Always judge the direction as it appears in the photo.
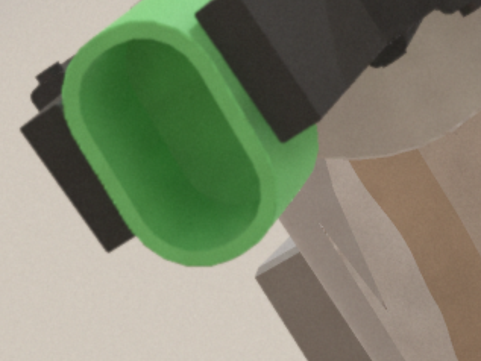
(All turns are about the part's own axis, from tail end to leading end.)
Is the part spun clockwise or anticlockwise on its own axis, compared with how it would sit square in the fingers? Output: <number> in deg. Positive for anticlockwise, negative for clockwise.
-4
